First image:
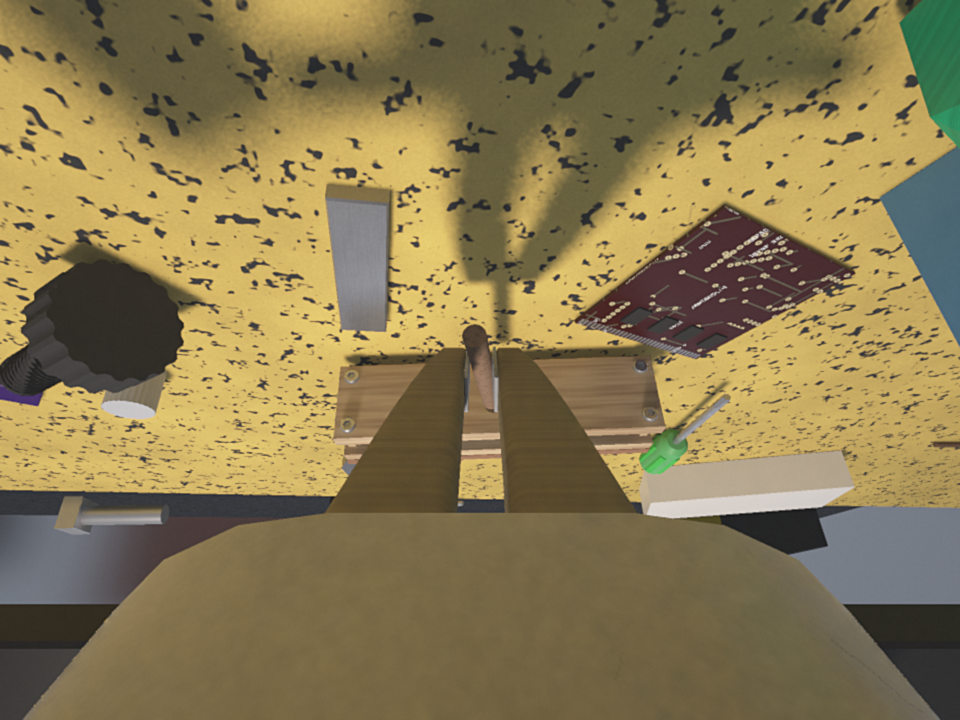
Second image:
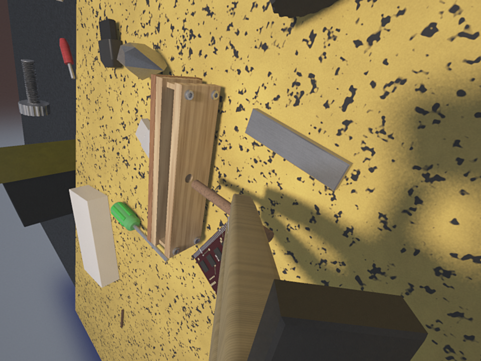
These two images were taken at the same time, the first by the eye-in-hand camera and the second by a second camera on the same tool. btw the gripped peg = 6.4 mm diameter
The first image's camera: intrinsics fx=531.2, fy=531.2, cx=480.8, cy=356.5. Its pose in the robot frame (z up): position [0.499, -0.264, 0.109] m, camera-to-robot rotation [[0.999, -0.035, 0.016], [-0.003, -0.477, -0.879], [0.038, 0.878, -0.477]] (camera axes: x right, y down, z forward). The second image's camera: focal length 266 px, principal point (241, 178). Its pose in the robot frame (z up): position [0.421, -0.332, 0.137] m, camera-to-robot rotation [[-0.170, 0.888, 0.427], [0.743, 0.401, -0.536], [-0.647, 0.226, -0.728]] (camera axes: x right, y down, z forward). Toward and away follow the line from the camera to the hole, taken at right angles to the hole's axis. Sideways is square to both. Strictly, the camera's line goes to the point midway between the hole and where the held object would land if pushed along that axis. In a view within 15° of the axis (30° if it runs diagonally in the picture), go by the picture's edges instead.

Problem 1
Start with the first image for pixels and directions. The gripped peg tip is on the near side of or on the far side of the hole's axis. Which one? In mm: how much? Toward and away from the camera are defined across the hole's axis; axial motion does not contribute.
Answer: near side, 3 mm

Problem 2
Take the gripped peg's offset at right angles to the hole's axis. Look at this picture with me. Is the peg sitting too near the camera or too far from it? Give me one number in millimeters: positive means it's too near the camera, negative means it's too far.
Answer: +3 mm

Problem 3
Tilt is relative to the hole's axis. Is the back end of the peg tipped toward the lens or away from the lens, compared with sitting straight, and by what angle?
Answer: Toward the lens, 10°

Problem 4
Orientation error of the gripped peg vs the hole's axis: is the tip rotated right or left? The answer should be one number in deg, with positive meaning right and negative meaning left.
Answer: +4
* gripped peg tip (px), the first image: (491, 401)
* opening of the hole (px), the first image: (493, 405)
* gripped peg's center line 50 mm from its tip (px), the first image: (480, 359)
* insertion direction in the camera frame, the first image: [0.00, 0.48, 0.88]
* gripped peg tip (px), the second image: (195, 184)
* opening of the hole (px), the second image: (188, 178)
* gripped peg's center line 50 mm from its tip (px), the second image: (243, 218)
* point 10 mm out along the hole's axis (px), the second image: (198, 184)
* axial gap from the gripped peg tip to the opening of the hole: 10 mm
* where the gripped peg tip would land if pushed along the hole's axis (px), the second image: (185, 177)
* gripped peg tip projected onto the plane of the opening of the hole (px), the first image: (490, 411)

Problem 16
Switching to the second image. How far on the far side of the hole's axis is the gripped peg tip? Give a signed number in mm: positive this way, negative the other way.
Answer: -3
